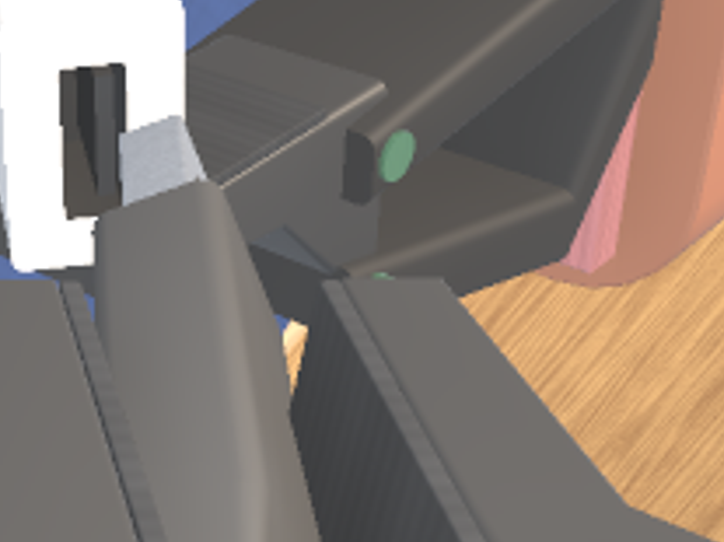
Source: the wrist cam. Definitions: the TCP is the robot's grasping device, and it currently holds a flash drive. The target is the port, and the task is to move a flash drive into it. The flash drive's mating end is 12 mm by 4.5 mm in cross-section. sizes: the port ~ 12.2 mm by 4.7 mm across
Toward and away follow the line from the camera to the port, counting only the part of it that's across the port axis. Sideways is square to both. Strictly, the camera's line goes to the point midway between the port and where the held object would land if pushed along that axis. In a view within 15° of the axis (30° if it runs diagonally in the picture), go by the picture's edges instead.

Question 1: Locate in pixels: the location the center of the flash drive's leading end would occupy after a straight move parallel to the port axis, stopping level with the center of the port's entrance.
(171, 174)
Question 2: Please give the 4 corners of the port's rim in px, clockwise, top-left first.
(57, 69), (126, 61), (129, 213), (64, 220)
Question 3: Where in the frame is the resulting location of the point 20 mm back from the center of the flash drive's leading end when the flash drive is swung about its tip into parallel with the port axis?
(234, 349)
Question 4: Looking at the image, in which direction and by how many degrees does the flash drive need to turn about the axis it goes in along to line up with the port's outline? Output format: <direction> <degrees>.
clockwise 20
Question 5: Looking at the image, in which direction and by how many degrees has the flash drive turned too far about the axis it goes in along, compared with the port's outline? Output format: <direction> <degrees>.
counterclockwise 20
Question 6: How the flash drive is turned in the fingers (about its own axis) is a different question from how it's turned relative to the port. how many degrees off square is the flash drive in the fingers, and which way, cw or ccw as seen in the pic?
28° ccw
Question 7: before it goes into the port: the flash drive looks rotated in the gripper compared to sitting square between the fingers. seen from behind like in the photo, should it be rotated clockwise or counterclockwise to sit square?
clockwise
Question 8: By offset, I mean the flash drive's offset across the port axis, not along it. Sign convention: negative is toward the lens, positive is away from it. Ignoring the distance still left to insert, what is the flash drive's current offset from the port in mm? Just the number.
4.6
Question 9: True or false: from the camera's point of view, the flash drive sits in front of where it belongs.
False
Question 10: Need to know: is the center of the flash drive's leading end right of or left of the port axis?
right
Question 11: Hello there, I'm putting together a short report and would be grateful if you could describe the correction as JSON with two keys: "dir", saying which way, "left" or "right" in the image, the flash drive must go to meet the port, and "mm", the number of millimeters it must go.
{"dir": "left", "mm": 4.5}
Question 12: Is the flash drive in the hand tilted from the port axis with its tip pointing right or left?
right
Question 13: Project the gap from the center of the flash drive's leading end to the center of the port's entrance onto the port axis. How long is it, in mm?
2.5 mm
